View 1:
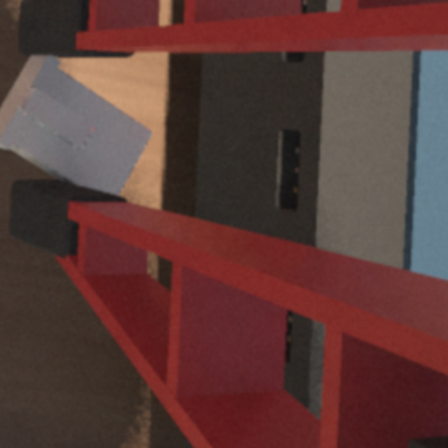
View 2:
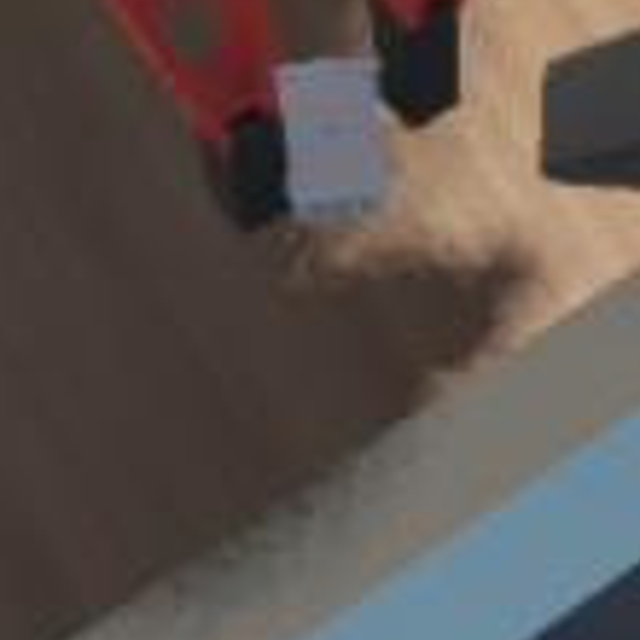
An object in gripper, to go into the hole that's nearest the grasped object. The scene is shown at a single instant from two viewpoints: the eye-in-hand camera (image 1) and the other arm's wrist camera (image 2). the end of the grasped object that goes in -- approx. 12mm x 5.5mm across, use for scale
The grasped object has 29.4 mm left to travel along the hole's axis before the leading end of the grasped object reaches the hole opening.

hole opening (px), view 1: (288, 170)
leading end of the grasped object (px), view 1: (124, 168)
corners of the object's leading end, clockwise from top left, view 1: (136, 129), (154, 132), (112, 208), (95, 203)
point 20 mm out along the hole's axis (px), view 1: (170, 168)
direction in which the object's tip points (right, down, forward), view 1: [0.78, 0.52, 0.34]
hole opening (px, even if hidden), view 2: (488, 398)
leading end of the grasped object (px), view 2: (341, 207)
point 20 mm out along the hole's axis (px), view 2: (387, 281)
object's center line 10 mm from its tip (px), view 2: (332, 137)
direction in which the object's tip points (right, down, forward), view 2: [0.16, 0.89, -0.43]
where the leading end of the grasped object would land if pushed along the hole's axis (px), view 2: (489, 378)
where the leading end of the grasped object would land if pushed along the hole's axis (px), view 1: (305, 171)
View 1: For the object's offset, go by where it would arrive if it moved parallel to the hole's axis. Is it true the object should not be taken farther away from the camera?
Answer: No
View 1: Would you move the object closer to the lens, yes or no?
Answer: No
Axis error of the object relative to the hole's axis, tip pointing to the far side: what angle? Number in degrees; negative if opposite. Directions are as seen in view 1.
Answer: 4
